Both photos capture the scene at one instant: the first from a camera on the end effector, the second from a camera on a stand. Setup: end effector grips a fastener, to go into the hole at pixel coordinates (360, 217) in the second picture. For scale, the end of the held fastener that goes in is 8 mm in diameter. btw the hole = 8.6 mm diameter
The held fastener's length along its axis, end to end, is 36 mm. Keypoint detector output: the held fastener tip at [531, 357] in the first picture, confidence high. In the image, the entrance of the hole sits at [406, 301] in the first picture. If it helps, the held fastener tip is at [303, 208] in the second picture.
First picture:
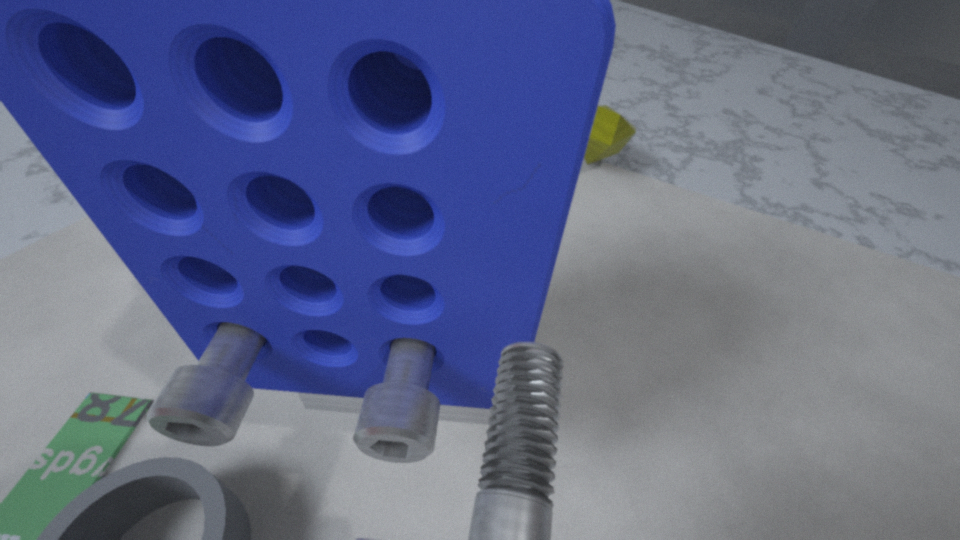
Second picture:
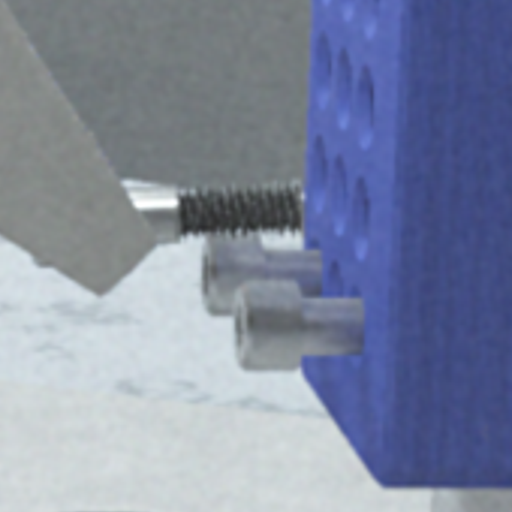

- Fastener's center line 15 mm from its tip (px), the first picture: [515, 486]
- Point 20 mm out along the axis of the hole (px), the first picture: [375, 430]
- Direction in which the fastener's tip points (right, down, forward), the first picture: [0.19, -0.75, 0.63]
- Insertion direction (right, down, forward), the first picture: [0.06, -0.71, 0.70]
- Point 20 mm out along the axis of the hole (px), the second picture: [216, 217]
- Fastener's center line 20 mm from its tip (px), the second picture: [151, 215]
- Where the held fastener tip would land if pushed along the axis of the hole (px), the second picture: [389, 208]
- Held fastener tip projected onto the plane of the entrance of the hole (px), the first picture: [529, 289]

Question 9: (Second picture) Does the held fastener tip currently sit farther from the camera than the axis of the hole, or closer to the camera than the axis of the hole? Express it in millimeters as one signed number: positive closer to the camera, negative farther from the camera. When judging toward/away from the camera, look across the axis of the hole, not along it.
19

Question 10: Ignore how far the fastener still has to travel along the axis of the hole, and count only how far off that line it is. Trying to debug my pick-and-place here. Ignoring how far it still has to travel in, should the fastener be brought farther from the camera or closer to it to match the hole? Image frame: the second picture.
Farther

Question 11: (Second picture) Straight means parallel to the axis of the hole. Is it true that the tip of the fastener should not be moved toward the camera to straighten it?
Yes

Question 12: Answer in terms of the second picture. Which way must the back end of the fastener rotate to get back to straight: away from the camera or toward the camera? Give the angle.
Toward the camera, 8°

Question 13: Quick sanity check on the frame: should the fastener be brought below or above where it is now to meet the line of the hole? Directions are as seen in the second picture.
Below

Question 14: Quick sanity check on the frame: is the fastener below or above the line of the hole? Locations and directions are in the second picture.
Above

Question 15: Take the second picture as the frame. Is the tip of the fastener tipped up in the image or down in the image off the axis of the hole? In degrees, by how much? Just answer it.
Up, 3°

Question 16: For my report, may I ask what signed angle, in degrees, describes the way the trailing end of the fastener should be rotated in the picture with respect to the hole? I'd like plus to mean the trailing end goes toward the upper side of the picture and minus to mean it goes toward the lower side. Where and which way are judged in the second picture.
+3°

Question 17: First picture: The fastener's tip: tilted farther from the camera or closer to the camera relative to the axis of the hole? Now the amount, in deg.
Closer, 5°
